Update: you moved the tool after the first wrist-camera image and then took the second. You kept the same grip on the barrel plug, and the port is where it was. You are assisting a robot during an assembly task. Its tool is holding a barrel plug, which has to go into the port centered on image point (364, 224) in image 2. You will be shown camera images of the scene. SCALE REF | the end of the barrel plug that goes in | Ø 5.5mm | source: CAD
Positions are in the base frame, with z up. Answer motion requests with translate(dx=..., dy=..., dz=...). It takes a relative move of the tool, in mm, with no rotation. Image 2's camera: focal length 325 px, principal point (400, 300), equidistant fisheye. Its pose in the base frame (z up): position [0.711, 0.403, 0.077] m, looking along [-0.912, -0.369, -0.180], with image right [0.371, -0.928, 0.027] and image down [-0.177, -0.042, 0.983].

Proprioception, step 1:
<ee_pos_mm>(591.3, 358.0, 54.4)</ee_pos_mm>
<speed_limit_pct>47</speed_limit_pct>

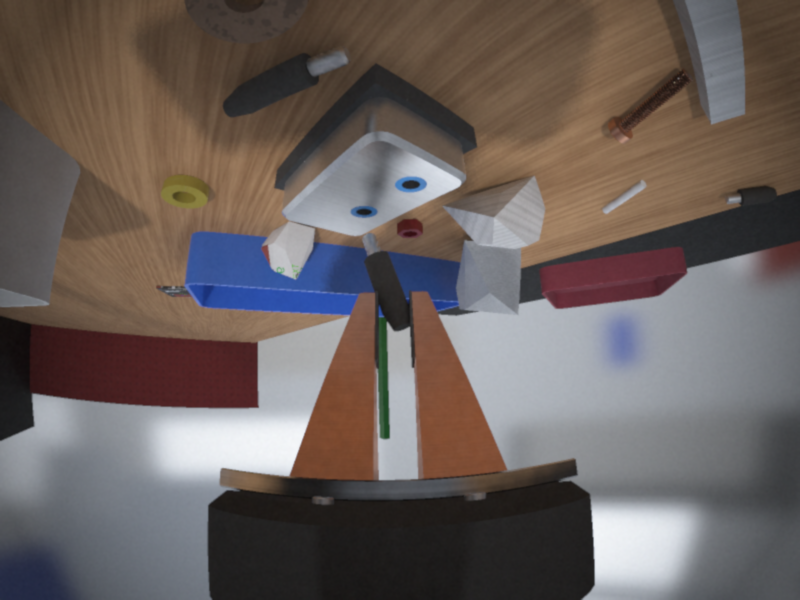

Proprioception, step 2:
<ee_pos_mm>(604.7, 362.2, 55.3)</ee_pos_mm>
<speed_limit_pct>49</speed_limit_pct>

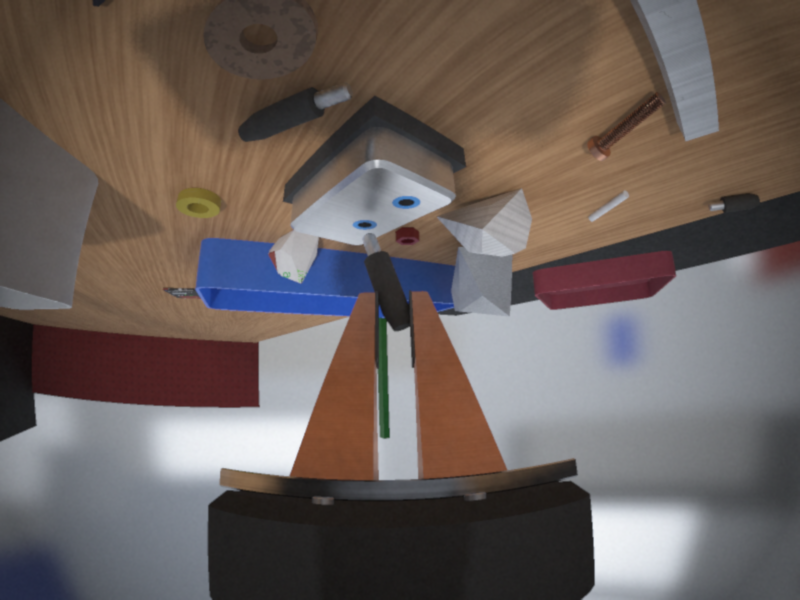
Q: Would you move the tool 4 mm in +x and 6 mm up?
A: translate(dx=4.0, dy=0.0, dz=6.0)
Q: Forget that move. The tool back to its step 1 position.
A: translate(dx=-13.4, dy=-4.2, dz=-0.9)
